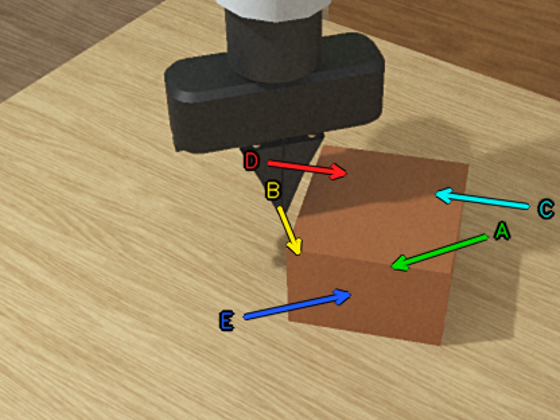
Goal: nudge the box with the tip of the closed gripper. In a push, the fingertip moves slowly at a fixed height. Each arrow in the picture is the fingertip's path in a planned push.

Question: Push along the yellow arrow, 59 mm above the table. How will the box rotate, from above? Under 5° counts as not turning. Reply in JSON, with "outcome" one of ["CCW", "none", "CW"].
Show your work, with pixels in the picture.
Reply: The push goes from (279, 208) to (297, 252).
In the picture, it goes mostly down.
The center of mass is at (379, 241). Projected to the push's height, it's at (381, 211).
The push's line passes left of the center of mass.
Pushing down, left of the center of mass, turns it counterclockwise.
Answer: {"outcome": "CCW"}
